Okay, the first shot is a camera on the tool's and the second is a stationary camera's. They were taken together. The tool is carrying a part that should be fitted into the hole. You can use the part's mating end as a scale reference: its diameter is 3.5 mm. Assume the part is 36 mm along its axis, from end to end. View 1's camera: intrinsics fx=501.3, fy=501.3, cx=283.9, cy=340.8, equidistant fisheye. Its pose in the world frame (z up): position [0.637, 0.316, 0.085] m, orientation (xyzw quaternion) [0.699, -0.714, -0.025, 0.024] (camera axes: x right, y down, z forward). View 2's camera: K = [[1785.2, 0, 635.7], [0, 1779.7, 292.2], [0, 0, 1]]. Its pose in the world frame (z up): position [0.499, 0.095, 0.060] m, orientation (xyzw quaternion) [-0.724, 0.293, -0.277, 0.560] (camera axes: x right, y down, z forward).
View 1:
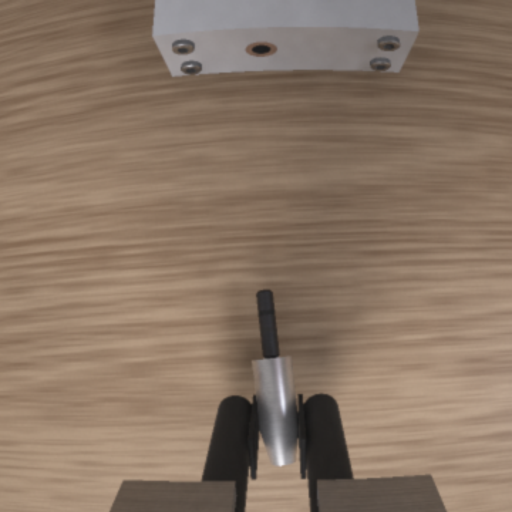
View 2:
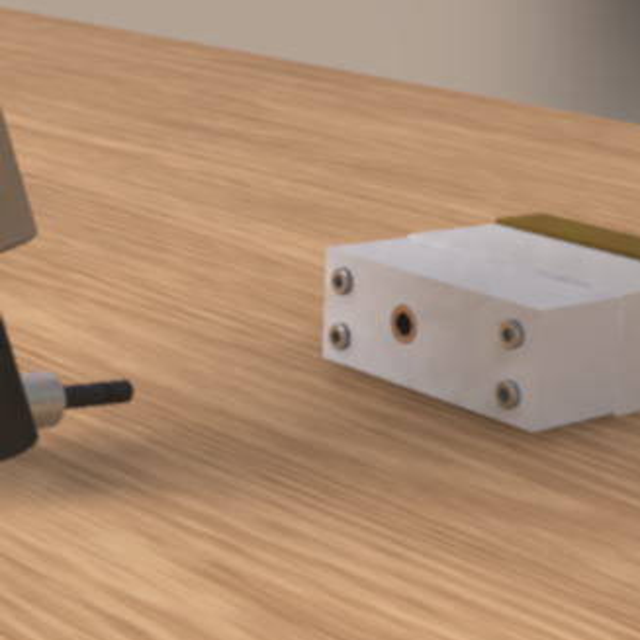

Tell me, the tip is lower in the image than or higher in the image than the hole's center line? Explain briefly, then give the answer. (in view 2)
Tip at (128, 390), hole at (403, 324)
Gap along the axis ≈ 52.8 mm
Pushed straight in, it lands at (401, 343)
Its miss has a component of 18.1 px down in the image
Scale that way ≈ 5.85 px/mm
Offset = 18.1 / 5.85 = 3.1 mm
So: lower
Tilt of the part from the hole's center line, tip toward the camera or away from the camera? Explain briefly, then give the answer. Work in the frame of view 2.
Tip at (128, 390)
10 mm back along its center line: (71, 396)
If it were straight, that would be at (68, 401)
The difference has a component of 4.0 px toward the camera
At about 3.51 px/mm, that's 4.0 / 3.51 = 1.1 mm
Its rear end leans asin(1.1 / 10) = 6° that way, so its tip points away from the camera
So: away
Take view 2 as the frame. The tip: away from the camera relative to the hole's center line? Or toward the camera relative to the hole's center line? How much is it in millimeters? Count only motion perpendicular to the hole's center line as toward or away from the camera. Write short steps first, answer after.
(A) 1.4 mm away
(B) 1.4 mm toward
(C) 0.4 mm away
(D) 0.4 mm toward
View 2: tip at (128, 390), hole at (403, 324)
View 1: tip at (264, 290), hole at (261, 49)
Let g be the gap along the axis, d the offset away from view 2's camera, and s the offset downward in view 2
s ≈ 3.1 mm
In view 2 it looks 41.7 mm out along the axis: 0.77 g + 0.63 d = 41.7
In view 1 it looks -0.2 mm across the axis (right is positive): -0.93 d + 0.36 s = -0.2
Solving: g = 53.0 mm, d = 1.4 mm
So: A
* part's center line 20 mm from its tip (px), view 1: (274, 387)
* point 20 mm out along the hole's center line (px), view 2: (308, 340)
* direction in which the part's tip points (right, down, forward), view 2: [0.60, -0.04, 0.80]
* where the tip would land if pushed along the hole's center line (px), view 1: (260, 56)
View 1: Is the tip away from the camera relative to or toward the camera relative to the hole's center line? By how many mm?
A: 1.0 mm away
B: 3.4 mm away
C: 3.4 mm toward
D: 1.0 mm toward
B
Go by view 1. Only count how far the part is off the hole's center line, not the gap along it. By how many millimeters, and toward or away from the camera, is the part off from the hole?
3.4 mm away from the camera.
